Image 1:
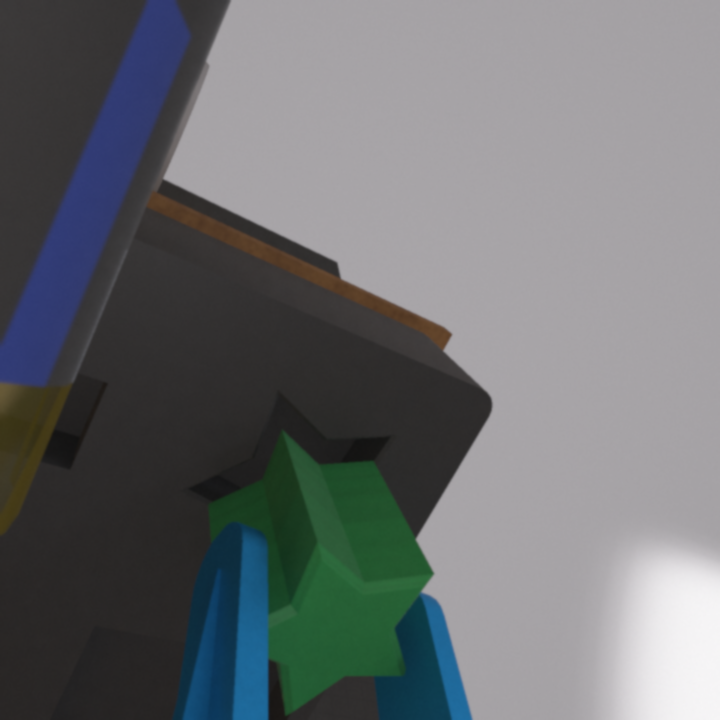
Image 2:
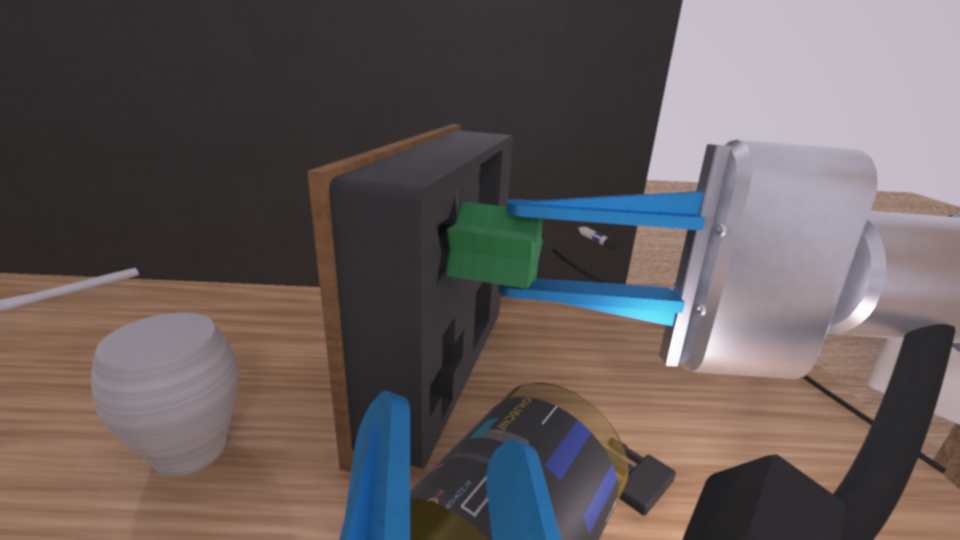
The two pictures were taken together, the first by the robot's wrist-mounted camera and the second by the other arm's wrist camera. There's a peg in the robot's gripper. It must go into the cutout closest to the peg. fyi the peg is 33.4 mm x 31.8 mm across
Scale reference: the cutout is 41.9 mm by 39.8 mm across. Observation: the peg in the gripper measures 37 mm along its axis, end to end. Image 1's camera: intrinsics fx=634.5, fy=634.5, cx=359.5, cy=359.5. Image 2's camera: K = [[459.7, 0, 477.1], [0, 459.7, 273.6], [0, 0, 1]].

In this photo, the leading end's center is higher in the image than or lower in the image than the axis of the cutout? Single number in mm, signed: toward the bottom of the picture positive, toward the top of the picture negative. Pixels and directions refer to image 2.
-0.6
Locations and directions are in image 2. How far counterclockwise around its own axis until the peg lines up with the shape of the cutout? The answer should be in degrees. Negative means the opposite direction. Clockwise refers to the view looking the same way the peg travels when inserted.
0
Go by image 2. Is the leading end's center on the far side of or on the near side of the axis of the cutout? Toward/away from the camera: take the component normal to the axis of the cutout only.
far side
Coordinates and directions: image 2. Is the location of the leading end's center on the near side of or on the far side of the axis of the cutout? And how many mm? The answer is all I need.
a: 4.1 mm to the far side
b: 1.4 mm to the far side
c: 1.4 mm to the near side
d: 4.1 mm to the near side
b
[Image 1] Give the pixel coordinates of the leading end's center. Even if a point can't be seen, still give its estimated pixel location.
(296,500)
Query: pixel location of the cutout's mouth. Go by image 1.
(298,491)
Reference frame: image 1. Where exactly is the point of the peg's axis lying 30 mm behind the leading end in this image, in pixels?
(328,606)
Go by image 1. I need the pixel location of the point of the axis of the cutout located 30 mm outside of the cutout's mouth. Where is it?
(330,593)
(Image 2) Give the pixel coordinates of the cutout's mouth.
(451,242)
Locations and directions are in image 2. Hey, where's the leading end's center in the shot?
(454,241)
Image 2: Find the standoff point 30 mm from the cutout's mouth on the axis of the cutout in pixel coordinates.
(518,251)
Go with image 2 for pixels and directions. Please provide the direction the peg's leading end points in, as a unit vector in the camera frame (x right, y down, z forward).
[-0.96, -0.15, 0.22]
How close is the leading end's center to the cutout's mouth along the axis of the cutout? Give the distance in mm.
1.2 mm
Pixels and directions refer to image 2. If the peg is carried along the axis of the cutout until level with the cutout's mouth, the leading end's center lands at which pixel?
(452,240)
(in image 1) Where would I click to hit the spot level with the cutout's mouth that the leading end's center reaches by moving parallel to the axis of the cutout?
(295,497)
